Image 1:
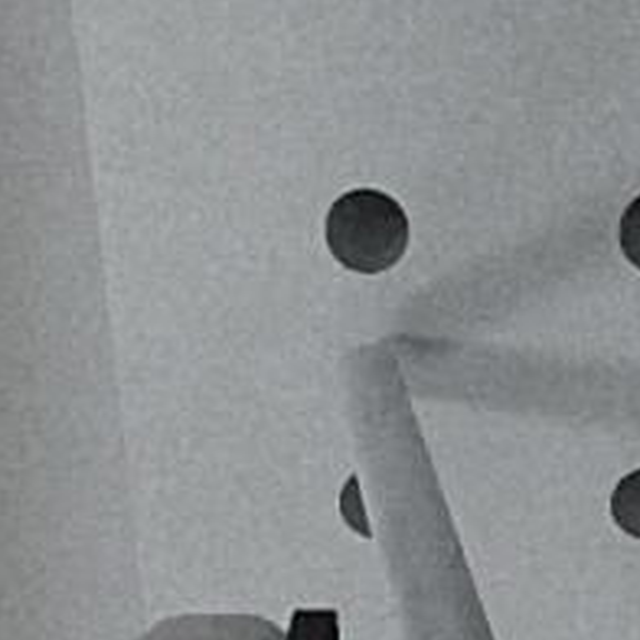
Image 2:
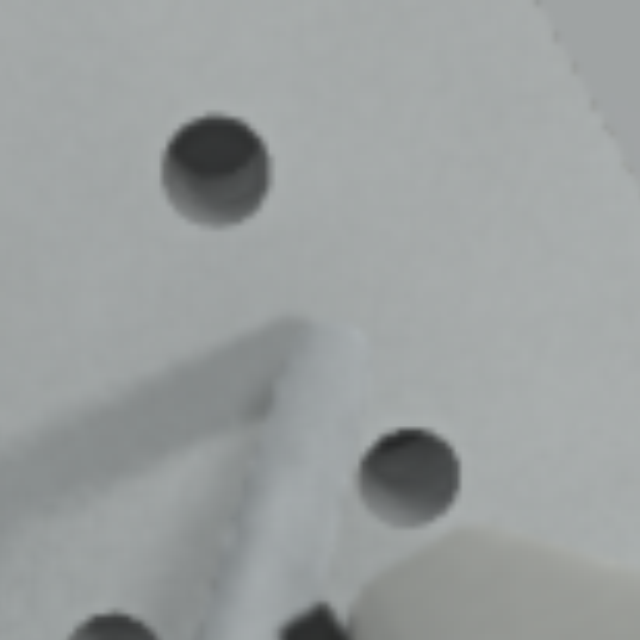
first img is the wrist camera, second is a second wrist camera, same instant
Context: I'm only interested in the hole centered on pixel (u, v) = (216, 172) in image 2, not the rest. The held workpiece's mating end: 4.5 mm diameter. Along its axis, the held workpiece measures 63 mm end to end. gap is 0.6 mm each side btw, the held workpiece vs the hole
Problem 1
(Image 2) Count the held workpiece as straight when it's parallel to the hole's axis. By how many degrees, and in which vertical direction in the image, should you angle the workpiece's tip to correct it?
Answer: 5° down
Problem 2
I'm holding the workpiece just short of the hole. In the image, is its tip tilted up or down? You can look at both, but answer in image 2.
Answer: Up
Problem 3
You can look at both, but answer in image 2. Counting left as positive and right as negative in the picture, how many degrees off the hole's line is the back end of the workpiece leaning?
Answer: 8°
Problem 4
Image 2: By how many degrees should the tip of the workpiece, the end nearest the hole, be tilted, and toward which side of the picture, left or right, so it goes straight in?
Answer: 8° to the left
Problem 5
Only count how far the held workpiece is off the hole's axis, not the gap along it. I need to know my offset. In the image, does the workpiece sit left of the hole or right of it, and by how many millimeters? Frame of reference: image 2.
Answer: Right of it, 6 mm
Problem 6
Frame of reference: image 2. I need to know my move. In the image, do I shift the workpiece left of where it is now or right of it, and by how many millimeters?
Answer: Left of it, 6 mm
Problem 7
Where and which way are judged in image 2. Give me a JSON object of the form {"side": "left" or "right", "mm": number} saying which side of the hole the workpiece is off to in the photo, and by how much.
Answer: {"side": "right", "mm": 6}
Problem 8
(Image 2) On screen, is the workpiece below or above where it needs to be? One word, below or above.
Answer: below
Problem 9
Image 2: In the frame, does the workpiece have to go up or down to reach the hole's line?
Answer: It has to go up in the frame.
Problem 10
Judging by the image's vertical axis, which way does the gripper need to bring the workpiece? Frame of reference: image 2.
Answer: Up
